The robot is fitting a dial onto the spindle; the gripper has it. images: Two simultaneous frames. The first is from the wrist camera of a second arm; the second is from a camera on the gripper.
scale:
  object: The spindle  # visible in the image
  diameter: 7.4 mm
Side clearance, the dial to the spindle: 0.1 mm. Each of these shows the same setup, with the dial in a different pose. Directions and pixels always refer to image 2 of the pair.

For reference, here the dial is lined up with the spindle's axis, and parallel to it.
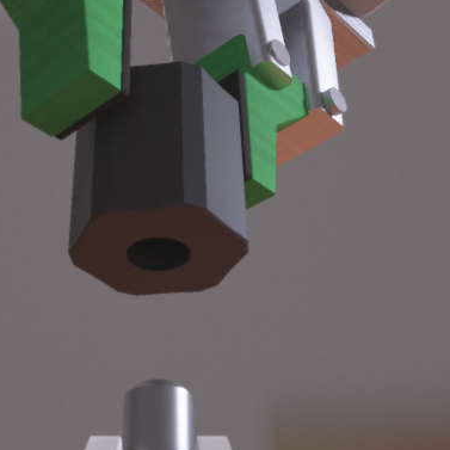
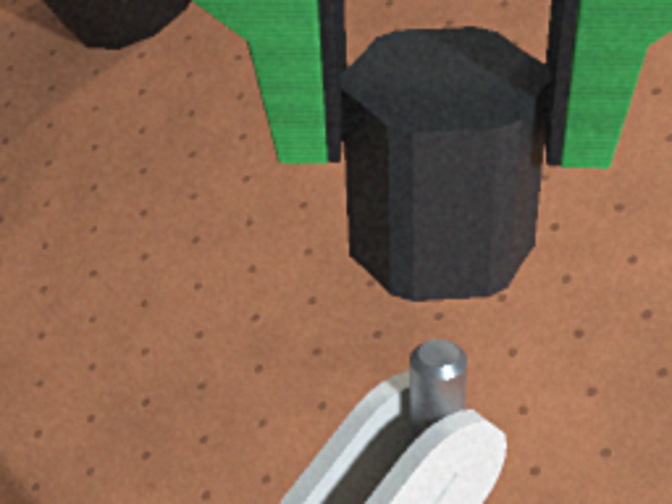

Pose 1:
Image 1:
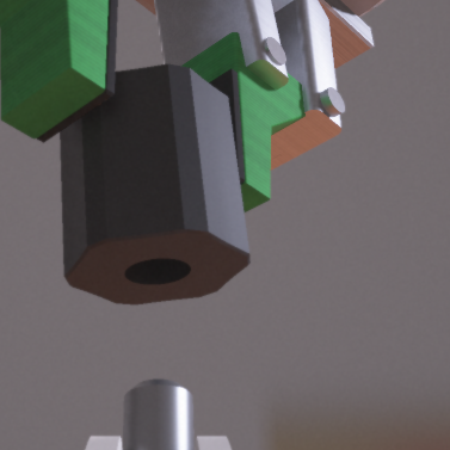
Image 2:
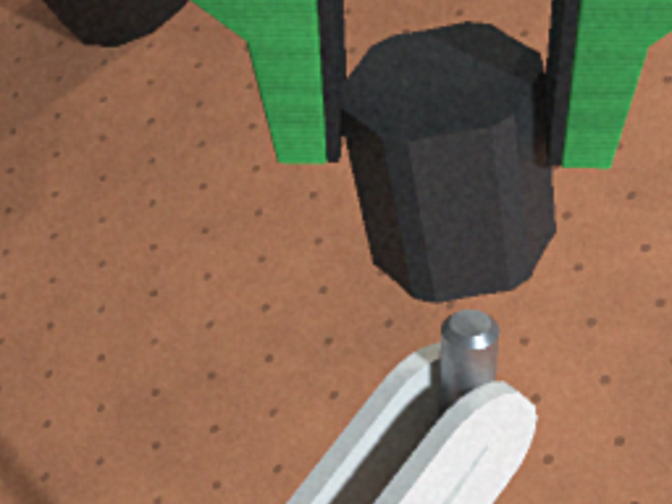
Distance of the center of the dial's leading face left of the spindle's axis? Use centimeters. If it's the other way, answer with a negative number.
0.13

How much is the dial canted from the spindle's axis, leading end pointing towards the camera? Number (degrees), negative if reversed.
-2
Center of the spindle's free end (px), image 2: [470, 322]
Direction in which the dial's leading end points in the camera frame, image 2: [0.15, 0.64, 0.75]
